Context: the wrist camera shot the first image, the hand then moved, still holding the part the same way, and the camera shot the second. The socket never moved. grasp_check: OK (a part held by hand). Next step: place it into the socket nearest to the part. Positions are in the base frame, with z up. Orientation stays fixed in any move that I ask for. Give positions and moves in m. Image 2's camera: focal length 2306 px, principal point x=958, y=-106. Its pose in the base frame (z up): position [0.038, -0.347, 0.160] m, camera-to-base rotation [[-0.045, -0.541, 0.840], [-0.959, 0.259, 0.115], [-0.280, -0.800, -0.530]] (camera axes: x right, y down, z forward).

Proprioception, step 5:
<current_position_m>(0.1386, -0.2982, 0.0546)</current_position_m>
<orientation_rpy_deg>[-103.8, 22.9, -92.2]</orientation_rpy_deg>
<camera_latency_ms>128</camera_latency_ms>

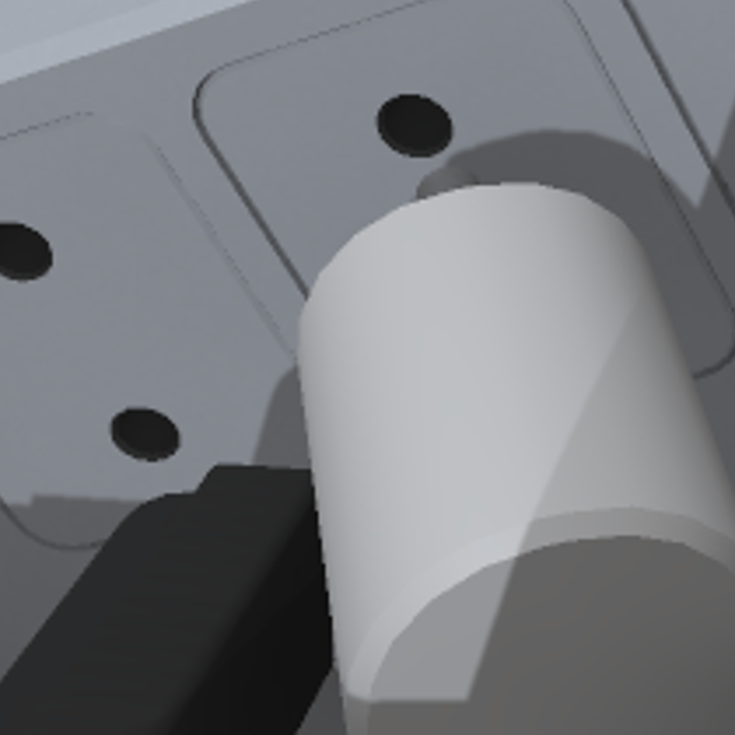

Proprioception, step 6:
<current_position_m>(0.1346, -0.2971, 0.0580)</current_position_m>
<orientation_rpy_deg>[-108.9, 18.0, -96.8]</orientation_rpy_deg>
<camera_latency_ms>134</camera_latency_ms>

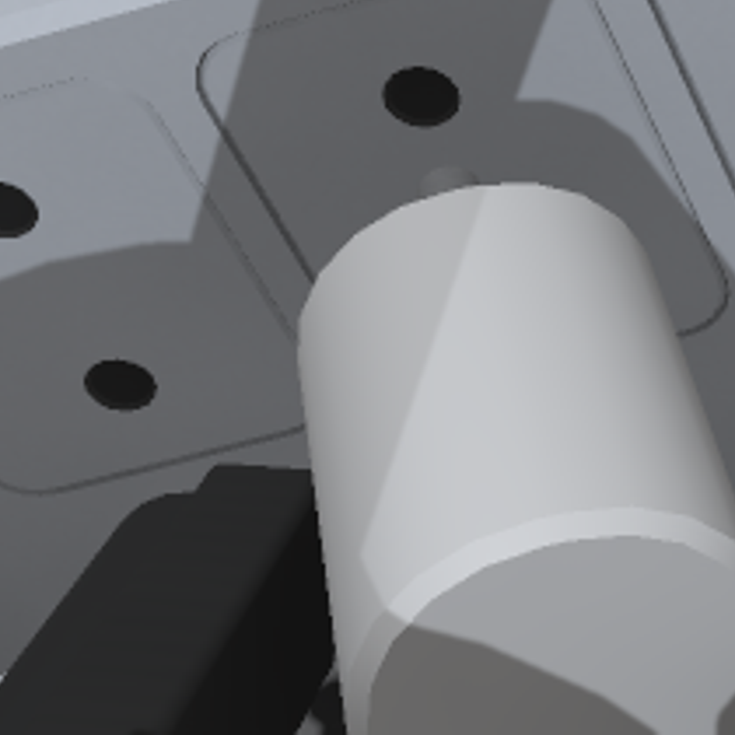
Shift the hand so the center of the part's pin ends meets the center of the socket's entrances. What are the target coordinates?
(0.1450, -0.2971, 0.0590)
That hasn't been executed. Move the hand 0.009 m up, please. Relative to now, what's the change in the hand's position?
(0.0000, 0.0000, 0.0090)
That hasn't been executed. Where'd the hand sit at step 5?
(0.1386, -0.2982, 0.0546)
